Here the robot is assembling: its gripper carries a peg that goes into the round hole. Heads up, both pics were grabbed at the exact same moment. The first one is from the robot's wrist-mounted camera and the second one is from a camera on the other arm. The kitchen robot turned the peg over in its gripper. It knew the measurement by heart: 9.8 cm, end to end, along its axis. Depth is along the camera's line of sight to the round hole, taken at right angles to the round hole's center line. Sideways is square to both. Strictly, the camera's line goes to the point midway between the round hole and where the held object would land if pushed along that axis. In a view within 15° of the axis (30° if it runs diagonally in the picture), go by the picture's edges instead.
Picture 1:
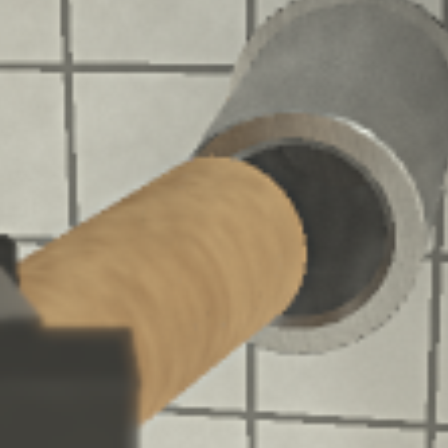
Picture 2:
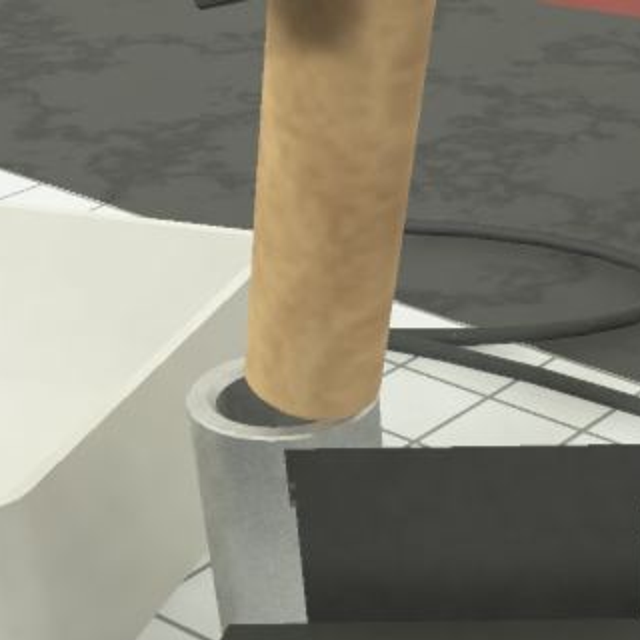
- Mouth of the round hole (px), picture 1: [293, 235]
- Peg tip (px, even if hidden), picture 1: [228, 239]
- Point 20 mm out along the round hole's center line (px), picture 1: [264, 299]
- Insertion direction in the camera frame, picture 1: [0.28, -0.42, 0.86]
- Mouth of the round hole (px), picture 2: [283, 391]
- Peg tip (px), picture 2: [312, 386]
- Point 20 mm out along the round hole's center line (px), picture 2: [268, 264]
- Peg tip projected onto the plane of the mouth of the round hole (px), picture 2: [314, 405]
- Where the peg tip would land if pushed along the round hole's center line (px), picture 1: [233, 230]
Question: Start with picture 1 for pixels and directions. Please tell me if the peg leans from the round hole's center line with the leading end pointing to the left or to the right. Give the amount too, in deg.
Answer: 13° right
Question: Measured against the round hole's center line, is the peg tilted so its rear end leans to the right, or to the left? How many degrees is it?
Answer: 13° left
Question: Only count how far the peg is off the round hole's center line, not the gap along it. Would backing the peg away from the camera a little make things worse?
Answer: Yes
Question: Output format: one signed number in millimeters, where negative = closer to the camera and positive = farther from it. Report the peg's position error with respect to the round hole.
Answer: 2
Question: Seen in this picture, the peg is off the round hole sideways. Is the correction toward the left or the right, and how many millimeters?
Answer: Toward the right, 6 mm
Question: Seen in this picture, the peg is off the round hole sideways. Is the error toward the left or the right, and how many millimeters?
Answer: Toward the left, 6 mm
